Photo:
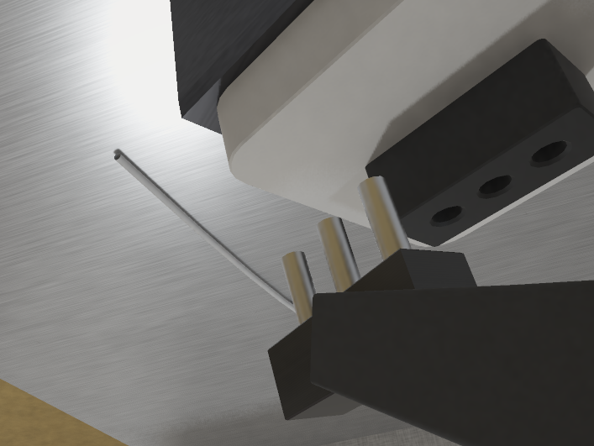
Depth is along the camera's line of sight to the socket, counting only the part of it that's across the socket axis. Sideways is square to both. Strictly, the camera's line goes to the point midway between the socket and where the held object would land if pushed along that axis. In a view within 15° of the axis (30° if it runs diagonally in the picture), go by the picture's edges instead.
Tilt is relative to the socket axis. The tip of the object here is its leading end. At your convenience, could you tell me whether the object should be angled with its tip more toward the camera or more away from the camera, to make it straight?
Away
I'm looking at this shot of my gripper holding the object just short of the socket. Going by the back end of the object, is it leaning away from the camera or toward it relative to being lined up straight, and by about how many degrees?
Away from the camera, 3°
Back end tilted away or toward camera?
away
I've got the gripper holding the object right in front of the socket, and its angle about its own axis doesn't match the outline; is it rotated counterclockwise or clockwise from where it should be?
It's rotated 12° counterclockwise from where it should be.
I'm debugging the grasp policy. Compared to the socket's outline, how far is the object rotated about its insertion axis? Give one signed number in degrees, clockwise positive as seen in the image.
-12°
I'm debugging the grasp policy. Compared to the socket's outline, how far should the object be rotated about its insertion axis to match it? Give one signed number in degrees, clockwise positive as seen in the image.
12°
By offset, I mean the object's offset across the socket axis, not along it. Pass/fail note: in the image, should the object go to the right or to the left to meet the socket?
To the right
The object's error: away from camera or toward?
Toward the camera.
